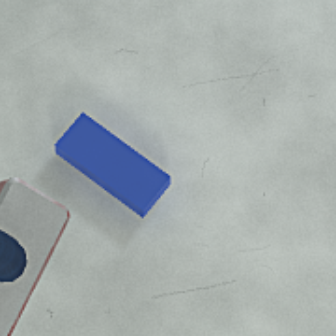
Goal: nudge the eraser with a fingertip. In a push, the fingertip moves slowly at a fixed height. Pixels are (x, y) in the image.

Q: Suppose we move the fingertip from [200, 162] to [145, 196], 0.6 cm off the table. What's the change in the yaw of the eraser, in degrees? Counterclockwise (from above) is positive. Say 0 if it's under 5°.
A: -26
